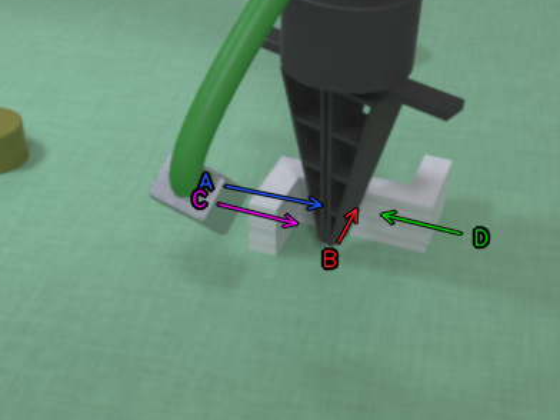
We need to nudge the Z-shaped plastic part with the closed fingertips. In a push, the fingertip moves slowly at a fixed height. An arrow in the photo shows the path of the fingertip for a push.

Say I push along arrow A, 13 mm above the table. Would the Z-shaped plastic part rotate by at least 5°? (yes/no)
no
